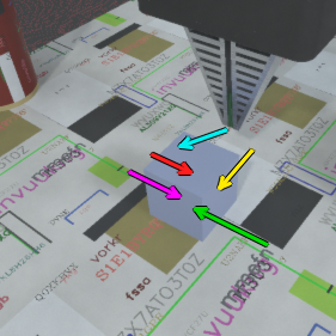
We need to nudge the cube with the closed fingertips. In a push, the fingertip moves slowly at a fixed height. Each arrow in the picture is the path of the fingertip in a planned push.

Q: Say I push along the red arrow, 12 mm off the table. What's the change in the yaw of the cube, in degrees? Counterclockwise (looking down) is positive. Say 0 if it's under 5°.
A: -27
